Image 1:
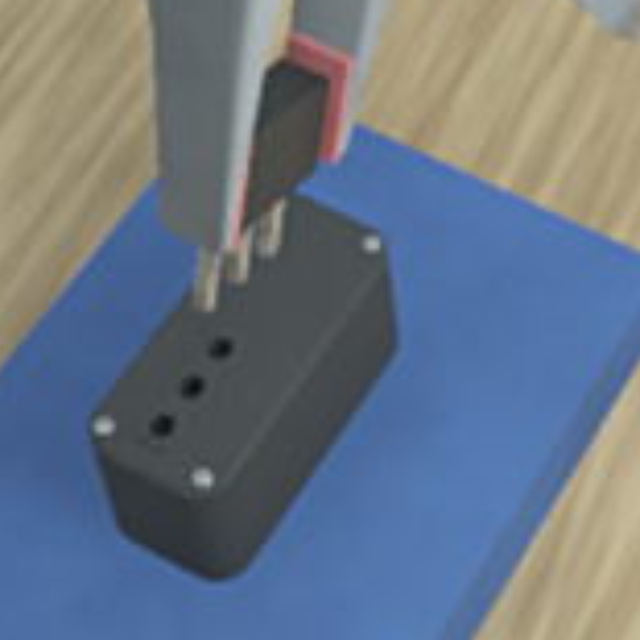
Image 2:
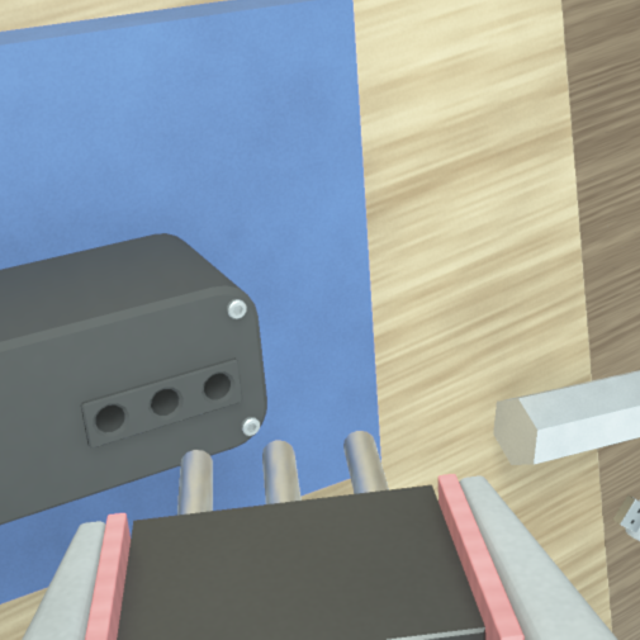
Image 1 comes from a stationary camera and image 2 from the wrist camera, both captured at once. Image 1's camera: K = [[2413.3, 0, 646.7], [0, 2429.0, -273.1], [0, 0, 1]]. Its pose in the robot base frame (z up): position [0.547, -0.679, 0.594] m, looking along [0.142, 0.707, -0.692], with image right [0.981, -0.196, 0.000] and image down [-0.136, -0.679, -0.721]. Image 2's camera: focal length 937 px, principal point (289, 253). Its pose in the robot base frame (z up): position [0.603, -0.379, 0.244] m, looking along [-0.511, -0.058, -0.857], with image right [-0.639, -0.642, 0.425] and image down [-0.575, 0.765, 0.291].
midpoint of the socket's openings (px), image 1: (190, 385)
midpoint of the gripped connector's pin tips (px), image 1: (235, 276)
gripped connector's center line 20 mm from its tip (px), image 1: (245, 203)
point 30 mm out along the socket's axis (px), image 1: (173, 316)
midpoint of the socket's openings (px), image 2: (166, 403)
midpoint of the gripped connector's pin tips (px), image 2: (278, 454)
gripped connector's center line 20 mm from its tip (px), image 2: (287, 539)
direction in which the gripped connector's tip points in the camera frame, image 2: [-0.07, -0.34, 0.94]
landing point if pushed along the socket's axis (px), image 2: (151, 309)
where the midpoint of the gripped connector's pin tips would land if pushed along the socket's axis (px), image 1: (265, 423)
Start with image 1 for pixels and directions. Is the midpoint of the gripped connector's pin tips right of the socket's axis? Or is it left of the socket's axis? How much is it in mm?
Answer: 15 mm right
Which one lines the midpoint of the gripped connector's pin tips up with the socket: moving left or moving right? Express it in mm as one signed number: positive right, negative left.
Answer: -15
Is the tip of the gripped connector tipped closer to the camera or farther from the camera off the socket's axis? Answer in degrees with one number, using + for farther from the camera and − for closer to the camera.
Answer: -14
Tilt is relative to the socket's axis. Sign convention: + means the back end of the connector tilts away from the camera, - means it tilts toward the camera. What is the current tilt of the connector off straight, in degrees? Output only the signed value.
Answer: +14
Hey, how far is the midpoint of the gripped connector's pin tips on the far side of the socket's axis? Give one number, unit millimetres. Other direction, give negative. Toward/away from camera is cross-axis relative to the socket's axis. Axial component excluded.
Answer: -16
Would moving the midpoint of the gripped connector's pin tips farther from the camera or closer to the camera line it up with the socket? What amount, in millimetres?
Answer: 16 mm farther
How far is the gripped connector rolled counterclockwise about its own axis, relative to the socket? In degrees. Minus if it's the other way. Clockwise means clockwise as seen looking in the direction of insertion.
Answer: 0
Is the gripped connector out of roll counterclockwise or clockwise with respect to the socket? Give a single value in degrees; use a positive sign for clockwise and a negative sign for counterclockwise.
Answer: 0
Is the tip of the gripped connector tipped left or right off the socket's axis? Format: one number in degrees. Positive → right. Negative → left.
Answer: -16
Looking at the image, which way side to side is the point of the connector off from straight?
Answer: Left
